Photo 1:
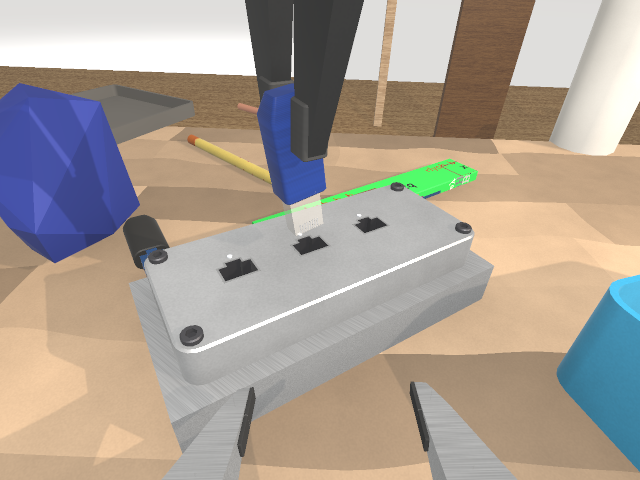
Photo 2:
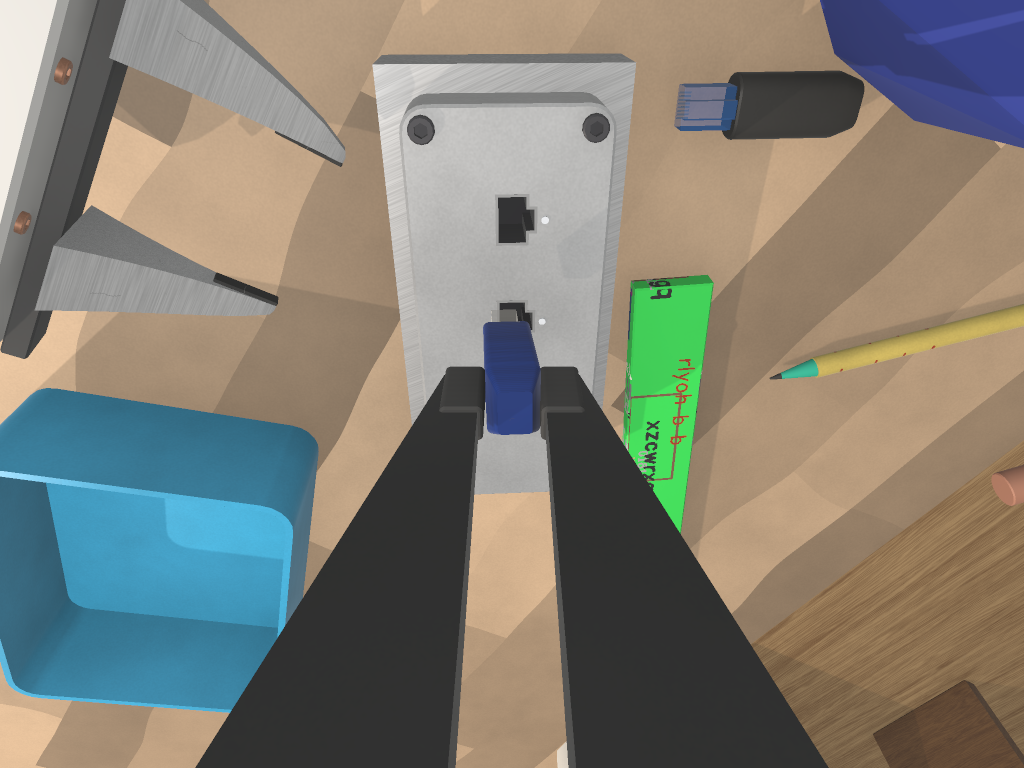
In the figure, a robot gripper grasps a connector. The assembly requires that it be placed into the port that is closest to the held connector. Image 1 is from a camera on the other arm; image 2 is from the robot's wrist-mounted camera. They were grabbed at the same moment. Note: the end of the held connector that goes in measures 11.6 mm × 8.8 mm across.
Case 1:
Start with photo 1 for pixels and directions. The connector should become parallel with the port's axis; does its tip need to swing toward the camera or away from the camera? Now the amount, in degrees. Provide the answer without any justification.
Toward, 4 degrees
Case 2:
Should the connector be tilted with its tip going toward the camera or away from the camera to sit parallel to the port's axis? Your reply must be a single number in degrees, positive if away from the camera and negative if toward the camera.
-4
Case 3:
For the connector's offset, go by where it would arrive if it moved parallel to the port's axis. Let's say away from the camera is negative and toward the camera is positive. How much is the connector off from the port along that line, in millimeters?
+4.7 mm
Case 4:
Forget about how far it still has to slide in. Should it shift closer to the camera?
No
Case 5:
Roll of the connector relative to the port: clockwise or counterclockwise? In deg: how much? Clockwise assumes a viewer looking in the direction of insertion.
0 degrees
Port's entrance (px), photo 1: (310, 245)
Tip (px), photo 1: (305, 225)
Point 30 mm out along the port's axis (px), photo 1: (311, 176)
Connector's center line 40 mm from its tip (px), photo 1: (288, 120)
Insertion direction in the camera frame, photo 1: [-0.03, 0.81, 0.58]
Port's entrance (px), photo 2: (512, 321)
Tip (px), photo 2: (503, 329)
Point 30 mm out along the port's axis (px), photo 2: (518, 377)
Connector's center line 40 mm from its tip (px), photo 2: (512, 394)
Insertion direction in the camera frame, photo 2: [-0.05, -0.55, 0.83]
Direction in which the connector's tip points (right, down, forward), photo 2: [-0.06, -0.42, 0.91]
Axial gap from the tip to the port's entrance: 12.4 mm
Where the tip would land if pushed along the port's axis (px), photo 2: (501, 309)
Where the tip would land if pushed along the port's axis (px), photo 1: (305, 252)
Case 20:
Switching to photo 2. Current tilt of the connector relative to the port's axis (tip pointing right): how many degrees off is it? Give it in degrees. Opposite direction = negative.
-1
